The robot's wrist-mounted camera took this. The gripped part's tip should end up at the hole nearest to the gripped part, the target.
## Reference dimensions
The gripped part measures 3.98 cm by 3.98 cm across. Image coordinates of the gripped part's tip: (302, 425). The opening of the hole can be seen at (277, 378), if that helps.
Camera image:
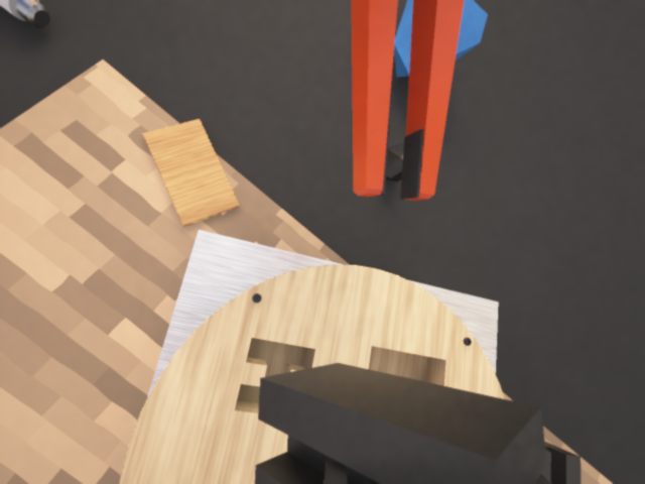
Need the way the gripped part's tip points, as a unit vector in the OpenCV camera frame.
[-0.71, 0.11, 0.70]

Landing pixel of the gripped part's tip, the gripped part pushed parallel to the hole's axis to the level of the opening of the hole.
(278, 380)

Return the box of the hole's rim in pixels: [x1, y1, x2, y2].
[236, 337, 314, 419]

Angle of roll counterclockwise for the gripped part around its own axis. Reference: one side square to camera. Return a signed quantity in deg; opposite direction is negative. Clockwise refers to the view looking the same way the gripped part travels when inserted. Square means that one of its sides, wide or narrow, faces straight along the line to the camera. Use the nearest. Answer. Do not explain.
29

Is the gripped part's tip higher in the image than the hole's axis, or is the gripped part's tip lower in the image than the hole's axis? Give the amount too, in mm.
1.5 mm lower

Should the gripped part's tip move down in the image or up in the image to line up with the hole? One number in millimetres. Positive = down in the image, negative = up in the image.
-1.5

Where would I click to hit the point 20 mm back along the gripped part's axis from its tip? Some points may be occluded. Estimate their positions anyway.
(342, 444)

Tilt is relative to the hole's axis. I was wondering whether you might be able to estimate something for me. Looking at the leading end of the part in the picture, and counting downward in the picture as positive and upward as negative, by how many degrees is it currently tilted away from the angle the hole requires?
-2°

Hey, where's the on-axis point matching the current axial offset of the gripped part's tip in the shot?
(299, 421)

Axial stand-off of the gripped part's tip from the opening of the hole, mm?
Can't tell exactly when looking along the axis: about 72 to 94 mm. A side view would settle it.

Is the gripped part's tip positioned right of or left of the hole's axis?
Right

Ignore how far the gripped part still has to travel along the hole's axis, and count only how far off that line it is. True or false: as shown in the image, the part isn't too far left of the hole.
True

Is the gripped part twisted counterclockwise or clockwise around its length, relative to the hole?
Counterclockwise

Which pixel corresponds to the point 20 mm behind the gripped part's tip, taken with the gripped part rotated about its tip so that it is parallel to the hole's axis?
(314, 448)

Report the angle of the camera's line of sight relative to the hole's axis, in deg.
13
